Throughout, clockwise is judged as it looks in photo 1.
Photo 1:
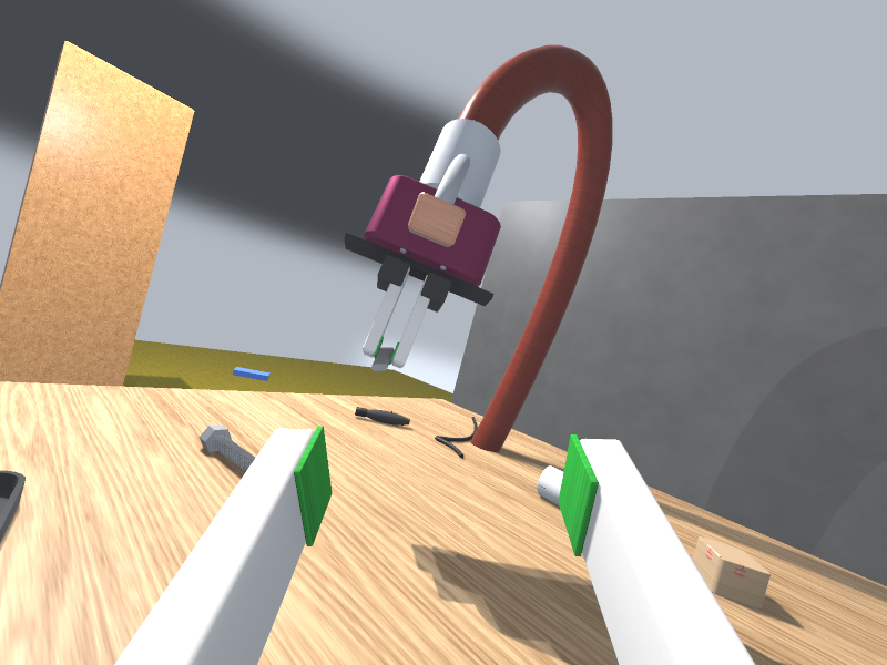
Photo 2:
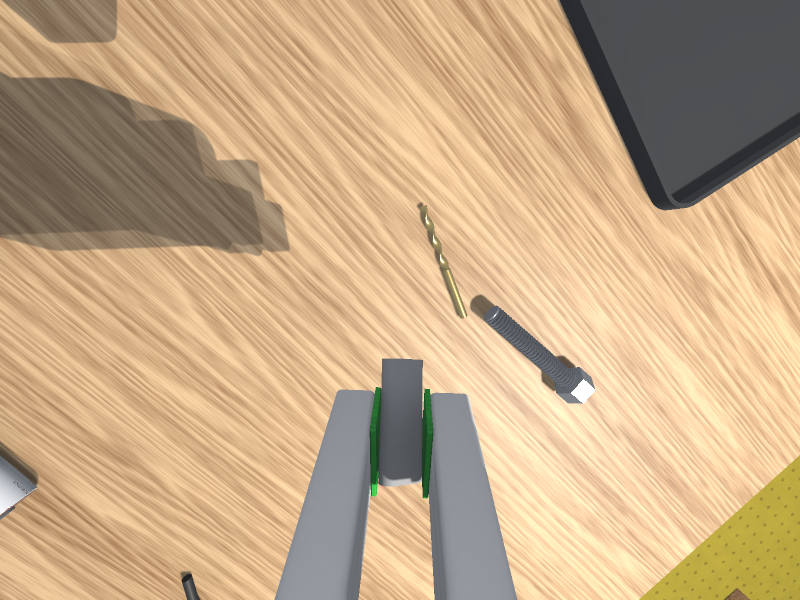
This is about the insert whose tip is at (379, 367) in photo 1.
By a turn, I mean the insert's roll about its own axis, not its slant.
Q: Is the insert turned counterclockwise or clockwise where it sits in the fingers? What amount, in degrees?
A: 28 degrees counterclockwise

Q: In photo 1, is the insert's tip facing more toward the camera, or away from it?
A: toward
